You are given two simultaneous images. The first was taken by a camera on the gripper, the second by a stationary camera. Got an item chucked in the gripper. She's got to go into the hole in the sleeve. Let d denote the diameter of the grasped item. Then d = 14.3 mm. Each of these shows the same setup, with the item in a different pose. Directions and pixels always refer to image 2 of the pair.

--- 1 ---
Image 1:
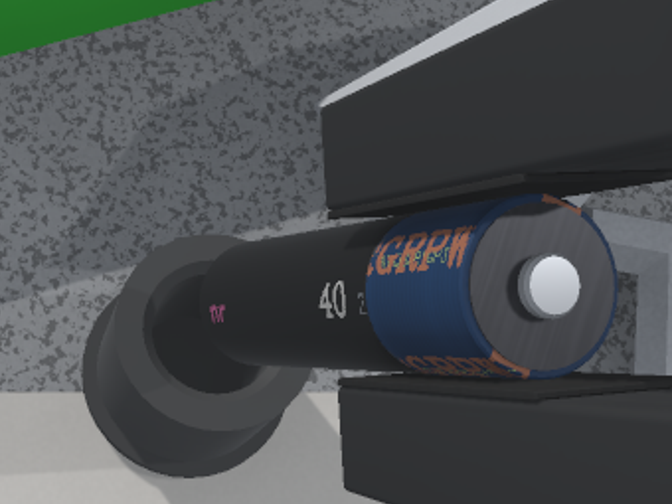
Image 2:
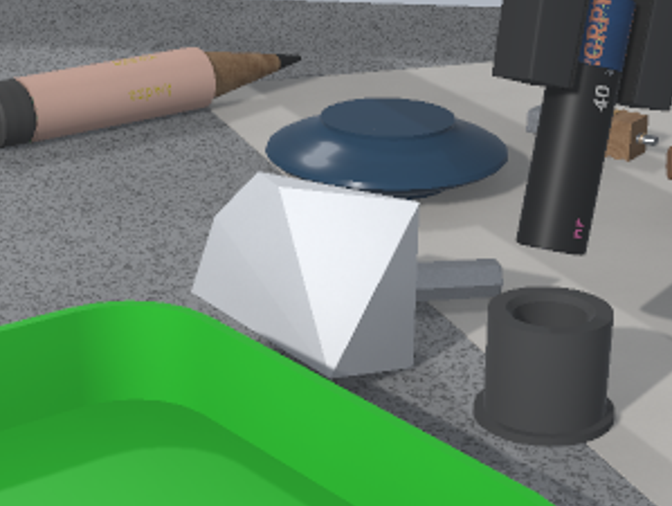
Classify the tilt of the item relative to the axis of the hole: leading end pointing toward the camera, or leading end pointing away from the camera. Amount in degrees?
toward, 18 degrees

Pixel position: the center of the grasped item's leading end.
[550, 249]

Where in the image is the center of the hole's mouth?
[550, 309]

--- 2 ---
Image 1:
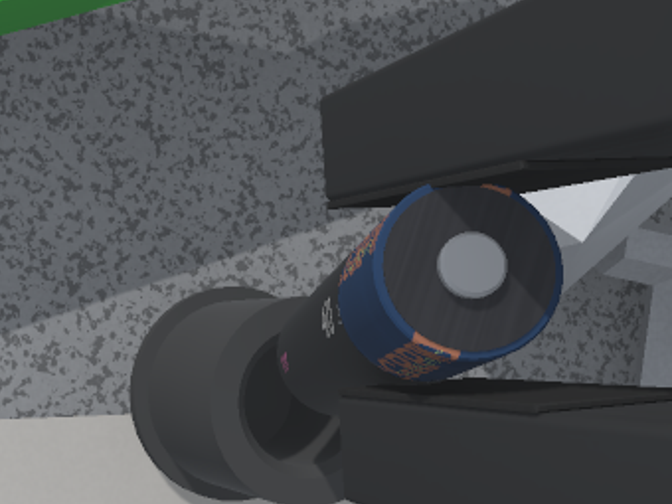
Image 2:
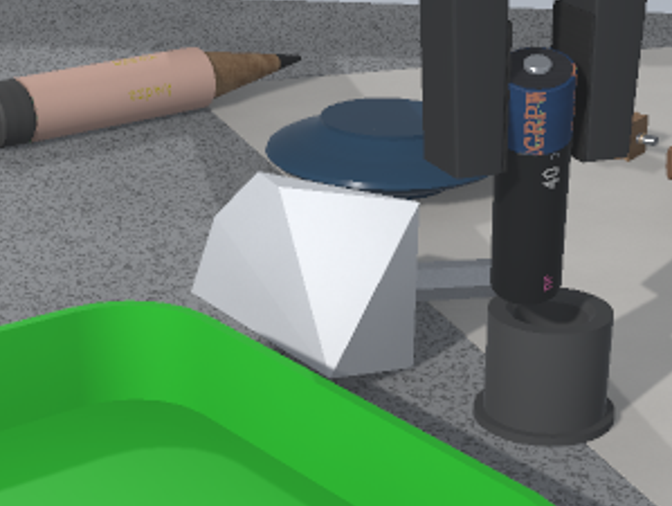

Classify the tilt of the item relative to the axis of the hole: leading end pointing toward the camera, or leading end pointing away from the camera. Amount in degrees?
away, 19 degrees

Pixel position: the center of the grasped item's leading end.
[525, 283]

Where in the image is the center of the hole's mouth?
[550, 309]

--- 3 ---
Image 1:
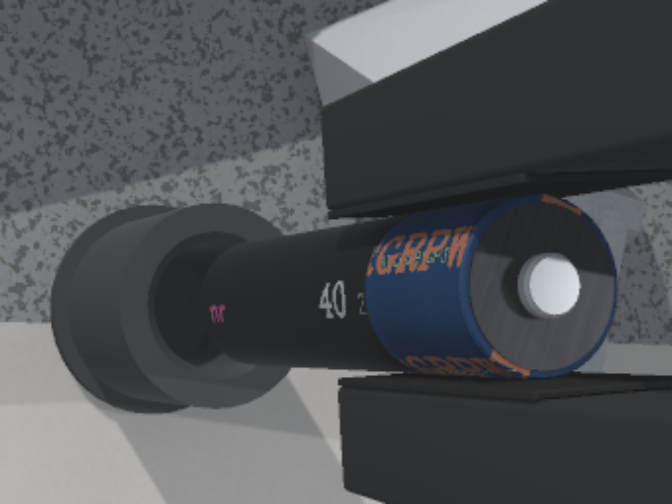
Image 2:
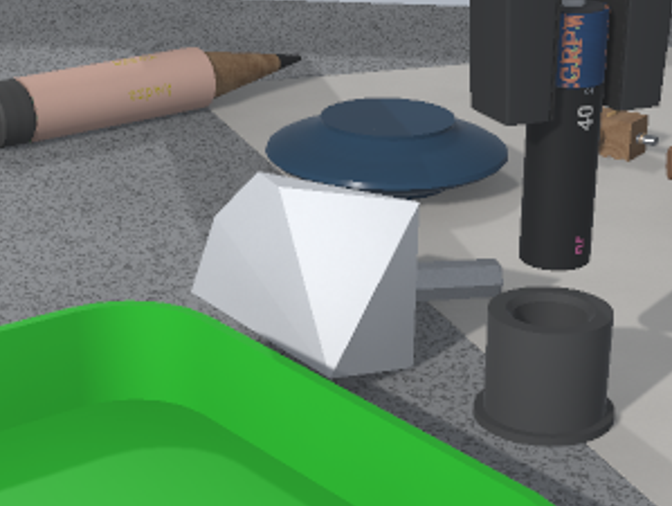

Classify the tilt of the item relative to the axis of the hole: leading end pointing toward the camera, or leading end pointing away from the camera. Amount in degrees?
0 degrees

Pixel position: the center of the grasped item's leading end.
[554, 259]

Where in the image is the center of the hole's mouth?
[550, 309]
